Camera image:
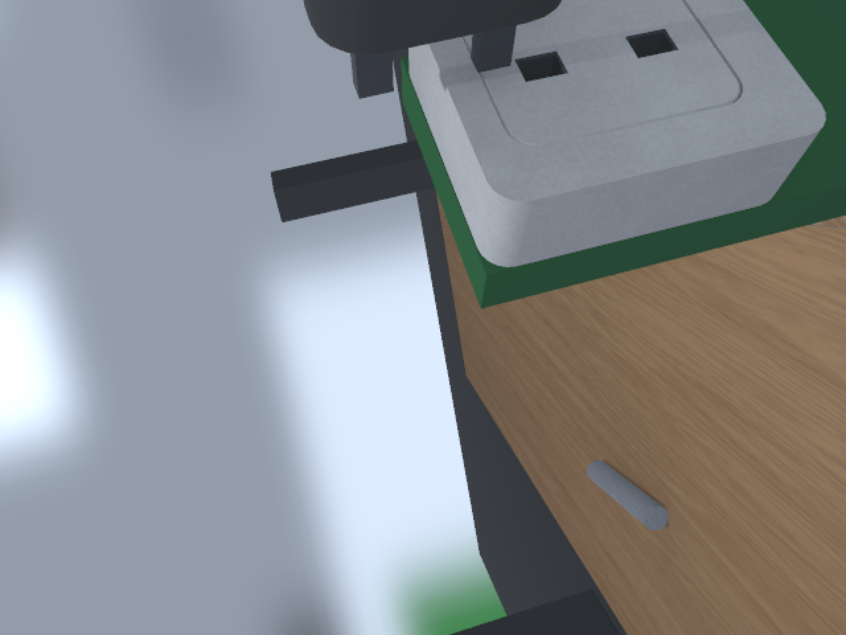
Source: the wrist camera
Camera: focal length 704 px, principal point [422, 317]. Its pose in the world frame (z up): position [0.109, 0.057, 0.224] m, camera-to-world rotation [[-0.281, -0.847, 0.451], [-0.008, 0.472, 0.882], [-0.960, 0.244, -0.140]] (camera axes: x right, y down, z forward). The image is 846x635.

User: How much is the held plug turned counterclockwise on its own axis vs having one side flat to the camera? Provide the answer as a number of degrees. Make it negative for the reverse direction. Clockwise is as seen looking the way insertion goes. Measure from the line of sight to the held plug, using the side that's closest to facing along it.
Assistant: 19

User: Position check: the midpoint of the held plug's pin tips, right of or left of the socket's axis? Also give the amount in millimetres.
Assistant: 28.9 mm left

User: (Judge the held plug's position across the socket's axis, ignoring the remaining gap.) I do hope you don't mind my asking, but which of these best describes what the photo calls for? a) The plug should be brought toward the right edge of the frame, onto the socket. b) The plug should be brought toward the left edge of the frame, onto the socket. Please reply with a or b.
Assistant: a

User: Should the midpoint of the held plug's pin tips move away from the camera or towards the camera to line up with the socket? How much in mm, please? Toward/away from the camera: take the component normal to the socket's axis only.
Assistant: 11.2 mm away

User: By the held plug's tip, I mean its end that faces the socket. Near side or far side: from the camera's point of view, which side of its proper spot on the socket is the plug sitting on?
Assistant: Near side

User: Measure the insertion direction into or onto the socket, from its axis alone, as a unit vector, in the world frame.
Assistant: [0.00, 1.00, 0.00]

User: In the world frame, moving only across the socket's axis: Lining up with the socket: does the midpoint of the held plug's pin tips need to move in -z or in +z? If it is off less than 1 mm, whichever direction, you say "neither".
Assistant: -z

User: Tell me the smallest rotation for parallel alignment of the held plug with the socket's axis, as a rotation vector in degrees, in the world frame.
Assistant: [0, 0, 0]

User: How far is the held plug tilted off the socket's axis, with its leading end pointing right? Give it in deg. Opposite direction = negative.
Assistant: 0

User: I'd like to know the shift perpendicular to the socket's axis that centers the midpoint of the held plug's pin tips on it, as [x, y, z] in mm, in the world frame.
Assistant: [-2.8, 0.0, -30.8]
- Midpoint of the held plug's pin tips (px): [432, 76]
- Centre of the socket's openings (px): [597, 54]
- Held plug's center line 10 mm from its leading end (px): [433, 30]
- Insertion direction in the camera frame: [-0.01, 0.47, 0.88]

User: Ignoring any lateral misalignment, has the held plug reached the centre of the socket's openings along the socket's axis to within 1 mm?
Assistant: Yes
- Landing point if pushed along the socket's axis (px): [432, 77]
